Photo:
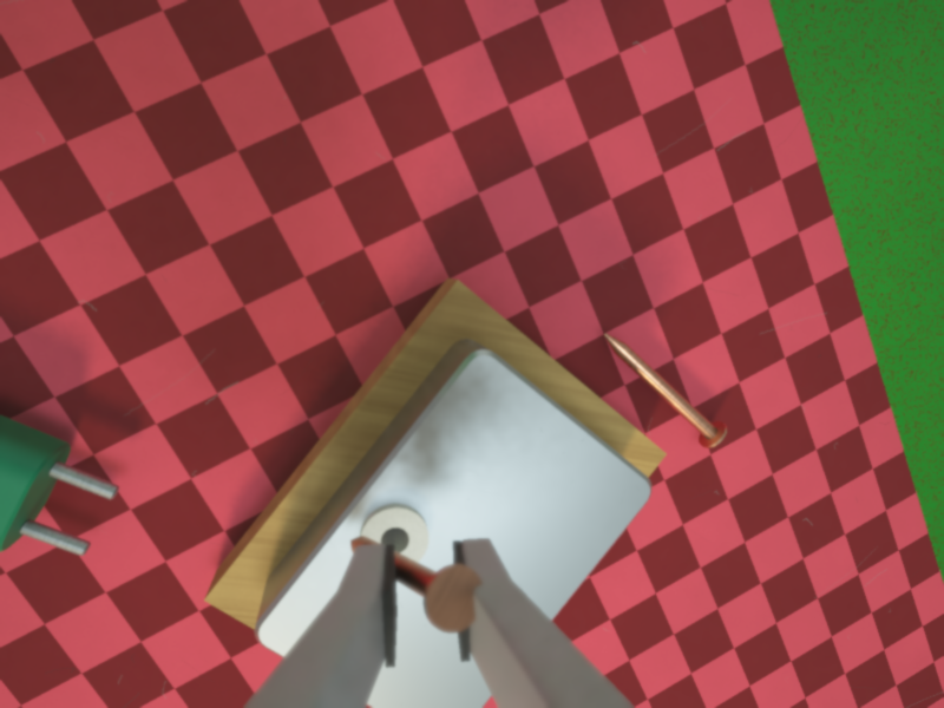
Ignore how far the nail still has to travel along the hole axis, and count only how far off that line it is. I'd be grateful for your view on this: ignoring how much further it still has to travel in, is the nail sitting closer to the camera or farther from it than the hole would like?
closer
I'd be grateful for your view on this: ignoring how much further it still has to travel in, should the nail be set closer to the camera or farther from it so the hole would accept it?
farther
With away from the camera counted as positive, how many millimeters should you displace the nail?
3.6 mm
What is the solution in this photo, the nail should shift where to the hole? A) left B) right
B
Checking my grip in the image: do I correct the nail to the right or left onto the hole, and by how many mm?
Right, 11.0 mm
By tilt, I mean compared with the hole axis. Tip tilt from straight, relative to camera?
12° away from the camera.
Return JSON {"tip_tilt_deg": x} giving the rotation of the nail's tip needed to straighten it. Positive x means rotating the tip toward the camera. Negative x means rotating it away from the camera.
{"tip_tilt_deg": 12}
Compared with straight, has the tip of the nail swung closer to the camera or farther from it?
farther
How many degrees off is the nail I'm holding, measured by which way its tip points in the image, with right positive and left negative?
-18°
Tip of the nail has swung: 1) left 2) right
1
